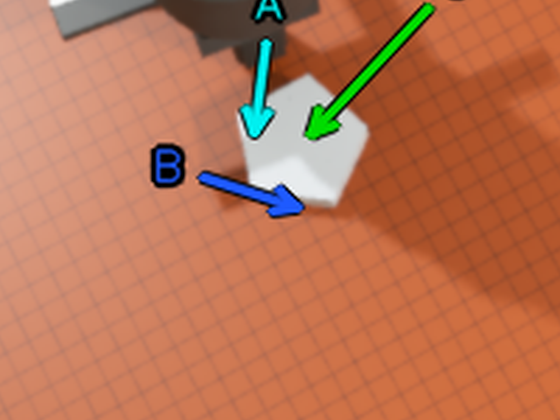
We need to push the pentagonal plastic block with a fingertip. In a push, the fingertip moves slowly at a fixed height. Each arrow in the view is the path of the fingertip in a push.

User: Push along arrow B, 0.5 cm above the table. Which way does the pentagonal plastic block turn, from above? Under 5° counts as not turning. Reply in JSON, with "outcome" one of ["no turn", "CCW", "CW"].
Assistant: {"outcome": "CCW"}
